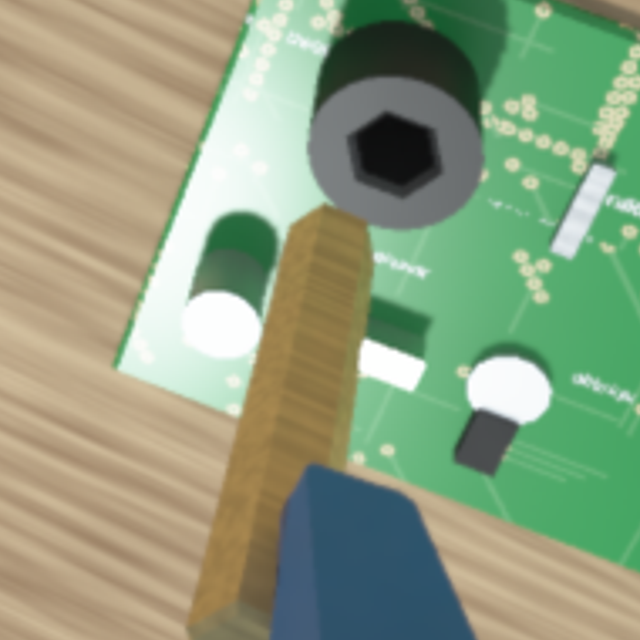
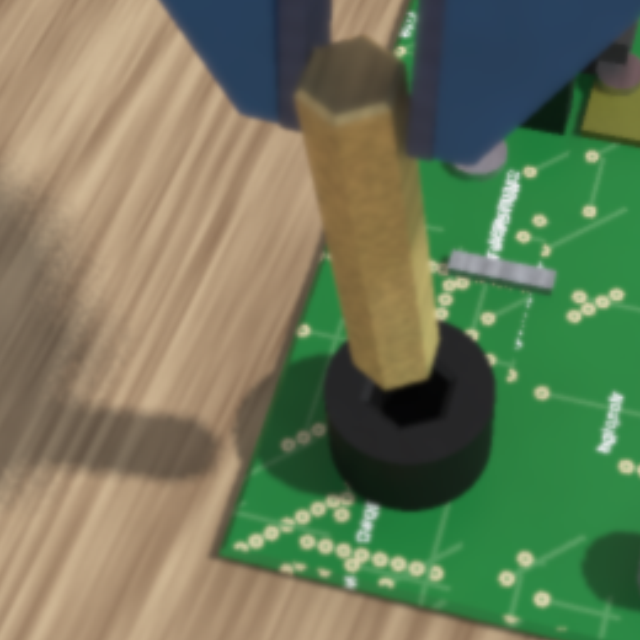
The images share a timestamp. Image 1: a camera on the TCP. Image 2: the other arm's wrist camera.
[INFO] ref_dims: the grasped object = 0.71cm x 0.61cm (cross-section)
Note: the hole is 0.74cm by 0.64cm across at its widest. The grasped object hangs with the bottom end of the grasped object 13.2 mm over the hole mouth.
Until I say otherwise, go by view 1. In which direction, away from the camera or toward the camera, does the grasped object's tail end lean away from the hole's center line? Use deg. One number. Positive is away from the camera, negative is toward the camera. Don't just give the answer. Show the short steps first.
If it were straight, the grasped object would be seen about 39° from end-on
It's seen about 35° from end-on
Its tail end leans 39 - 35 = 4° toward the camera, so its tip points away from the camera
=> -4
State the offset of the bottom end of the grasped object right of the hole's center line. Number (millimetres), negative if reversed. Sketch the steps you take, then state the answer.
Tip at [332, 240], hole at [394, 155]
Gap along the axis ≈ 13.2 mm
Pushed straight in, it lands at [343, 138]
Its miss has a component of 52.1 px left
Scale that way ≈ 11.71 px/mm
Offset = 52.1 / 11.71 = 4.4 mm
=> -4.4
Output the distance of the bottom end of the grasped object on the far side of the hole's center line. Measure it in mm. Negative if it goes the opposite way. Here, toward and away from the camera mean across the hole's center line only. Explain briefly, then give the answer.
View 1: tip at [332, 240], hole at [394, 155]
View 2: tip at [396, 353], hole at [409, 387]
Let g be the gap along the axis, d the offset away from view 1's camera, and s the offset to the right in view 1
s ≈ -4.4 mm
In view 1 it looks 6.6 mm out along the axis: 0.57 g + 0.82 d + 0.03 s = 6.6
In view 2 it looks -1.0 mm across the axis (right is positive): 1.0 d - 0.01 s = -1.0
Solving: g = 13.3 mm, d = -1.0 mm
=> -1.0
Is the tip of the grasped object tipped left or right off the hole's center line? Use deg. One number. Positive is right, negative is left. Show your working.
Tip at [332, 240]
30 mm back along its center line: [267, 568]
If it were straight, that would be at [292, 602]
The difference has a component of 27.4 px left
At about 18.26 px/mm, that's 27.4 / 18.26 = 1.5 mm
Its tail end leans asin(1.5 / 30) = 3° that way, so its tip points right
=> 3
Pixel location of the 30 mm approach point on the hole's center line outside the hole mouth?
[381, 437]
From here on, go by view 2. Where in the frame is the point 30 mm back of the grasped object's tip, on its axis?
[358, 132]
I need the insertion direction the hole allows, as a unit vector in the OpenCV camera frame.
[0.08, 0.48, 0.87]
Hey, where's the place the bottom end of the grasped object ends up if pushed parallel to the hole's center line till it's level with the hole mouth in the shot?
[398, 432]
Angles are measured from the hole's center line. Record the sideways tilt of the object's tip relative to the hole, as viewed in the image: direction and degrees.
Right, 4°
